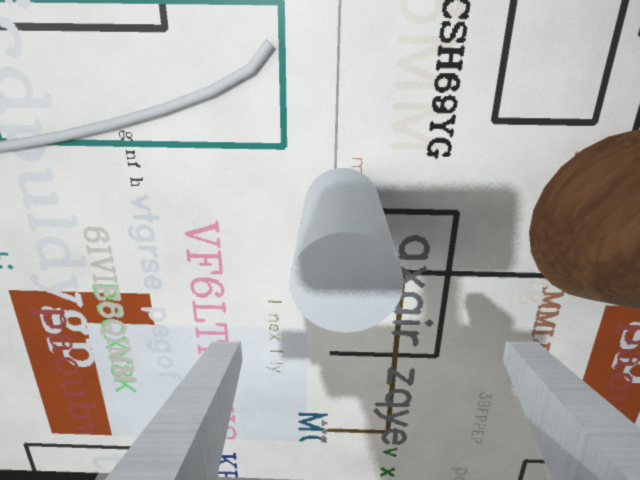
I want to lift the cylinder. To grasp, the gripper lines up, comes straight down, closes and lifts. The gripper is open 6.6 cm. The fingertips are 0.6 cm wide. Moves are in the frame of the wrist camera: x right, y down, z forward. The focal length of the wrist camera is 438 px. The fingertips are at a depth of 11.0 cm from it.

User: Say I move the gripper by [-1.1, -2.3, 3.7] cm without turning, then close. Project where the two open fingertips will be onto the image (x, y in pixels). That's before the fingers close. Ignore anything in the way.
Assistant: [229, 255] and [425, 254]

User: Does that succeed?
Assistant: Yes.

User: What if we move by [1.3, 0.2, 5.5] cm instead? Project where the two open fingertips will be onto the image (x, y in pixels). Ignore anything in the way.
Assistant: [301, 319] and [477, 319]

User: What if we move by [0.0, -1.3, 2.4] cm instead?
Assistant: [255, 288] and [470, 287]

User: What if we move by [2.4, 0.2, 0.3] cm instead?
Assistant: [334, 352] and [591, 352]
